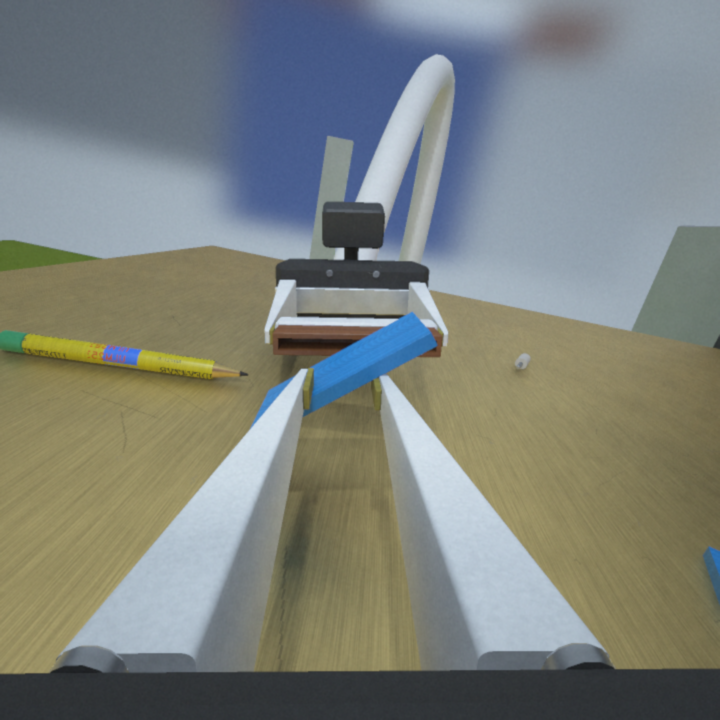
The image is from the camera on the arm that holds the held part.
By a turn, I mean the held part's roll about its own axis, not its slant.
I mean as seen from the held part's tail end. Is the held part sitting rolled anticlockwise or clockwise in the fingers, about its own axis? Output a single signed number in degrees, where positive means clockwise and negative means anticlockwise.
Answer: -30.6
